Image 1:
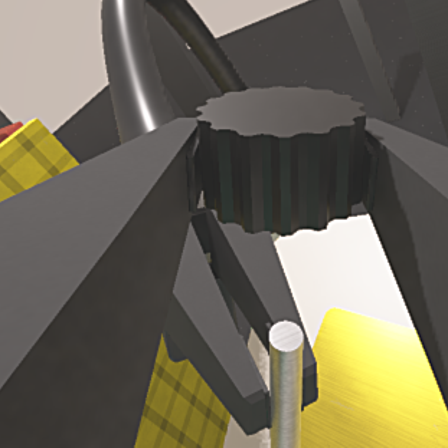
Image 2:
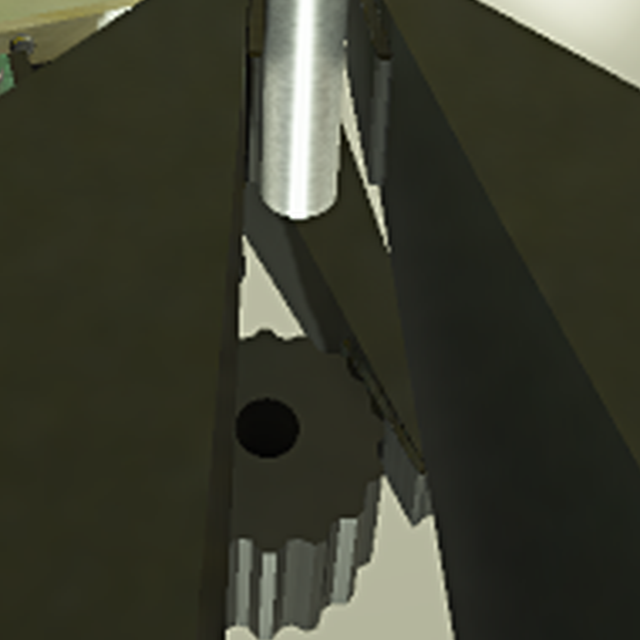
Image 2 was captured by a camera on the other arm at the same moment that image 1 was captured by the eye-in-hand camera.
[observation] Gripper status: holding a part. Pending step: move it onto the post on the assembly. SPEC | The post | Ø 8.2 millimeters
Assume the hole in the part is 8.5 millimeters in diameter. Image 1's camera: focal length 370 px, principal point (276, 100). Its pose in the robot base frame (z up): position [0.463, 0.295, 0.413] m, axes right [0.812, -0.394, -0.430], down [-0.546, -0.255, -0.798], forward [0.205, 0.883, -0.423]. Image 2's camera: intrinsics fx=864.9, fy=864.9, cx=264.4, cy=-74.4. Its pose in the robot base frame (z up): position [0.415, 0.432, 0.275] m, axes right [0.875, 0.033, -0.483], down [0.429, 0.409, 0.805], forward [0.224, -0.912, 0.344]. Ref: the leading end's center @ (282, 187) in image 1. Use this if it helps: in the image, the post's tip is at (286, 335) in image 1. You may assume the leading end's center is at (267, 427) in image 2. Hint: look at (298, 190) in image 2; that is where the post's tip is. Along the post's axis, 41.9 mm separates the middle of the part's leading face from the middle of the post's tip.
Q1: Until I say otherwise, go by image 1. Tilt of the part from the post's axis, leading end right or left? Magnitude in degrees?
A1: Right, 1°
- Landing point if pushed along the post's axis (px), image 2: (274, 173)

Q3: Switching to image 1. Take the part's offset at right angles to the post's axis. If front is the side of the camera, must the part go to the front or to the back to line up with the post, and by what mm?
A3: To the back, 3.6 mm.

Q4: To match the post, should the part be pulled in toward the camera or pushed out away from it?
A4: Pushed out
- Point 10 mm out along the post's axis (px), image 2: (295, 259)
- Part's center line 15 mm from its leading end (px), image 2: (263, 501)
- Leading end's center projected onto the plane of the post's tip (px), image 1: (281, 349)

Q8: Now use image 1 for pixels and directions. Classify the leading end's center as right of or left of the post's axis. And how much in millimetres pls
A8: Left, 1.1 mm
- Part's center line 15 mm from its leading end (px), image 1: (280, 116)
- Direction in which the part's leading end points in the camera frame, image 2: [0.04, -0.92, -0.40]

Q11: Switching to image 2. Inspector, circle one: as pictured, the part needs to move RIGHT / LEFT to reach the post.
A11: Right
